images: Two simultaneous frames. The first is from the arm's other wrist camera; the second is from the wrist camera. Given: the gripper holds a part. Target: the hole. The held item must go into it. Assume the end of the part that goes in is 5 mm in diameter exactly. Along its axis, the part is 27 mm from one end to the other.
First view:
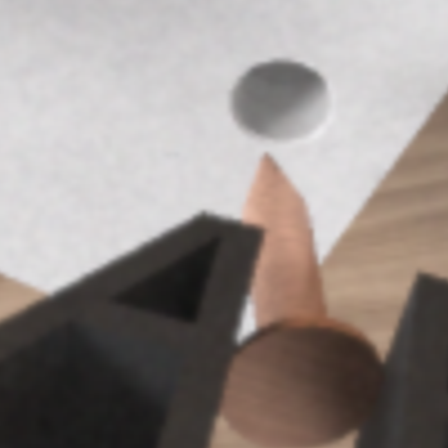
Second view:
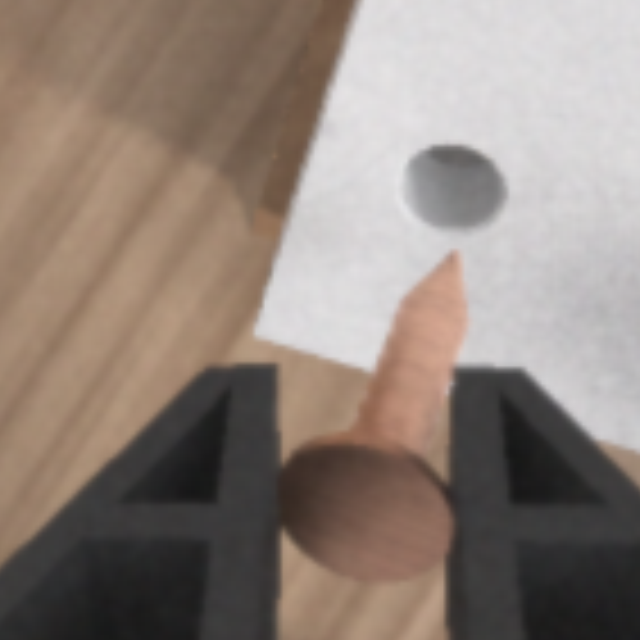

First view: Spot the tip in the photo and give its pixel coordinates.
x=266, y=156

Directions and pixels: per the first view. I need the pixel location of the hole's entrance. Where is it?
x=283, y=103

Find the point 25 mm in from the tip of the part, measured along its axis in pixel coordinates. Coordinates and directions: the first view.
x=299, y=373

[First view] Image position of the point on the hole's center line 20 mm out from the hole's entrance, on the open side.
x=274, y=253

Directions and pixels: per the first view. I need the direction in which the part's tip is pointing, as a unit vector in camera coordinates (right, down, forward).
[-0.24, -0.56, 0.79]

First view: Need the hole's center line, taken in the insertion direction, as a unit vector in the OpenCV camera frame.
[-0.12, -0.55, 0.83]

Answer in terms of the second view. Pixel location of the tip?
x=455, y=253

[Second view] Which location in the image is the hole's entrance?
x=450, y=190

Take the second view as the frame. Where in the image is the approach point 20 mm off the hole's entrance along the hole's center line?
x=424, y=362

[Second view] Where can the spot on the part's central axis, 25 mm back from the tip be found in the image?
x=368, y=496

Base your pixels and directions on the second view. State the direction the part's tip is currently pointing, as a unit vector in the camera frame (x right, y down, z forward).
[0.23, -0.50, 0.83]

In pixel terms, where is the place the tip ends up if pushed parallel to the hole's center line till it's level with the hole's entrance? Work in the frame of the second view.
x=464, y=190

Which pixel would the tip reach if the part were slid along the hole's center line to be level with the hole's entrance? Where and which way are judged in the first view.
x=270, y=101

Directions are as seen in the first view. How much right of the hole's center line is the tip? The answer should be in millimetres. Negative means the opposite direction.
-1

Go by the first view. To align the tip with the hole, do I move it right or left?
right

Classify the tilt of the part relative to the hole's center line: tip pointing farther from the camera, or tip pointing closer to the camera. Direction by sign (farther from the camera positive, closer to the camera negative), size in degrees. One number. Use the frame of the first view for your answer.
-1

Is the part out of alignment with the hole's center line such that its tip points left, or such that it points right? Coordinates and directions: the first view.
left

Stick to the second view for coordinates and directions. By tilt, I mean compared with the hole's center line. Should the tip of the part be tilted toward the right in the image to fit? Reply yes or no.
no

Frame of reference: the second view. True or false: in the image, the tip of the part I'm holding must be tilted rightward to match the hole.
False
